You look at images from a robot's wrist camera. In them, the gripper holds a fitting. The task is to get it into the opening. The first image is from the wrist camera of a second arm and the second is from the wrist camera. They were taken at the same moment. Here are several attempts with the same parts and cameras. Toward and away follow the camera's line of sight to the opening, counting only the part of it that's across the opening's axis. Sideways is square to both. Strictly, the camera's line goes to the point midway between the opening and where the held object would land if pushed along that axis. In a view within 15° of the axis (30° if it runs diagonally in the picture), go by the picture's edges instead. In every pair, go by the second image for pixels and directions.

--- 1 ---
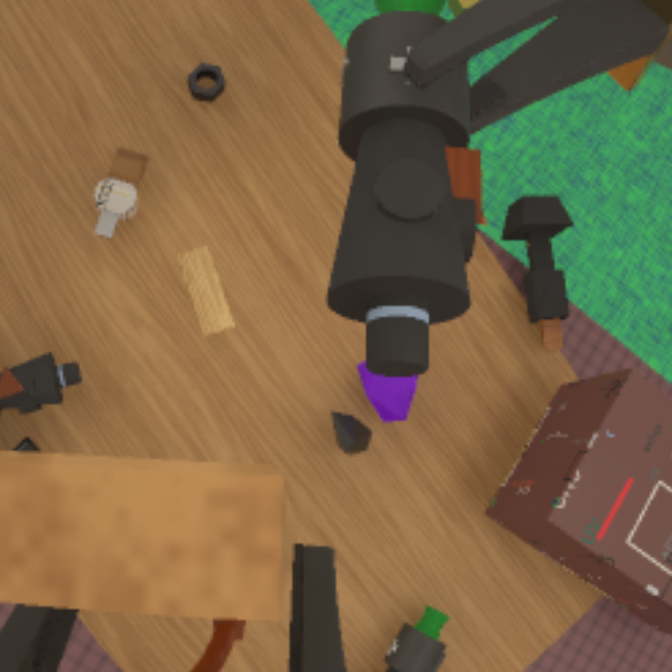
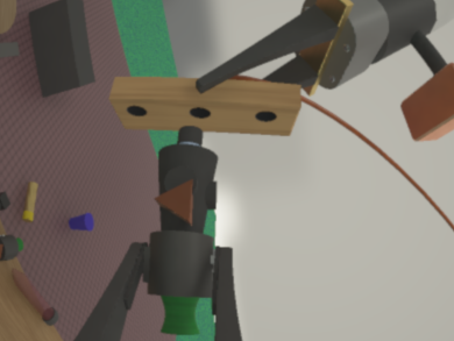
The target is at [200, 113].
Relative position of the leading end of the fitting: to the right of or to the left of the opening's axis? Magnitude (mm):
Left, 3 mm

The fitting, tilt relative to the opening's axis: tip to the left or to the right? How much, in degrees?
0 deg
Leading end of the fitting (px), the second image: [191, 131]
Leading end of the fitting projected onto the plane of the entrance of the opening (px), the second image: [197, 83]
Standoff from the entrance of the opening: 26 mm

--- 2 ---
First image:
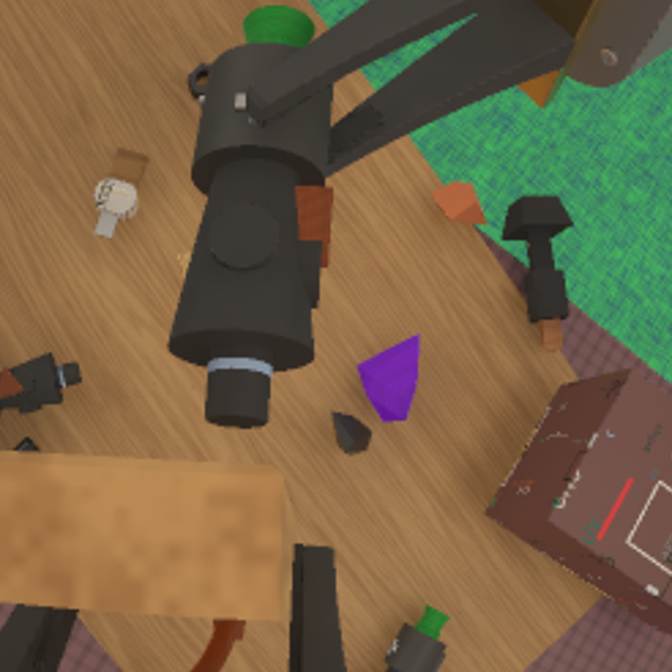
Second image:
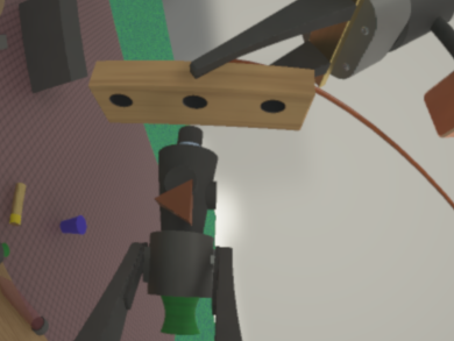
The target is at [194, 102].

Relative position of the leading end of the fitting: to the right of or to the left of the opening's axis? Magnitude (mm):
0 mm

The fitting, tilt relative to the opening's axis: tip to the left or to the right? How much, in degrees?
0 deg
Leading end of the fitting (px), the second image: [191, 131]
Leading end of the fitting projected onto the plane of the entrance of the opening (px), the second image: [194, 102]
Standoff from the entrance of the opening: 15 mm
